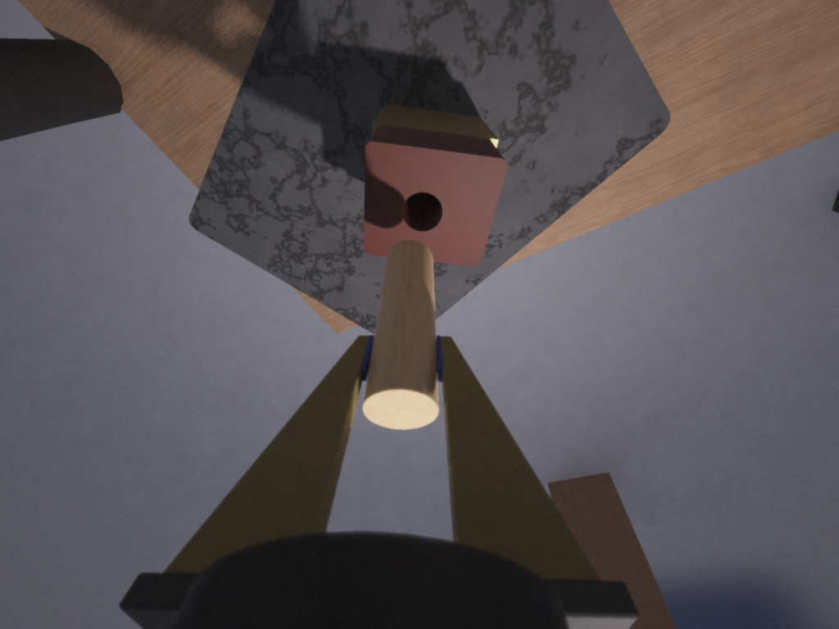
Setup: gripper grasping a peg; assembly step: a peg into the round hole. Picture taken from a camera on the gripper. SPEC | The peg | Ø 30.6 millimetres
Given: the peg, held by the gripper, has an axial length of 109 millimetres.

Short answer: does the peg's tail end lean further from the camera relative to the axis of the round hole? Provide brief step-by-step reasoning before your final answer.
Tip at (409,260)
50 mm back along its center line: (406,312)
If it were straight, that would be at (406,308)
The difference has a component of 3.3 px further from the camera
At about 1.43 px/mm, that's 3.3 / 1.43 = 2.3 mm
Its tail end leans asin(2.3 / 50) = 3° that way, so its tip points nearer to the camera
=> yes

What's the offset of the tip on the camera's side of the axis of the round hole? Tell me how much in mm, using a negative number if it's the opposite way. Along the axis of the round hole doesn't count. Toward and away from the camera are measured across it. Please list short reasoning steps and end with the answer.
Tip at (409,260), round hole at (422,212)
Gap along the axis ≈ 55.5 mm
Pushed straight in, it lands at (412,224)
Its miss has a component of 12.1 px further from the camera
Scale that way ≈ 1.23 px/mm
Offset = 12.1 / 1.23 = 9.8 mm
=> -9.8
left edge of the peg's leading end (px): (386,259)
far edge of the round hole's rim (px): (421,231)
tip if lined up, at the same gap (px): (421,247)
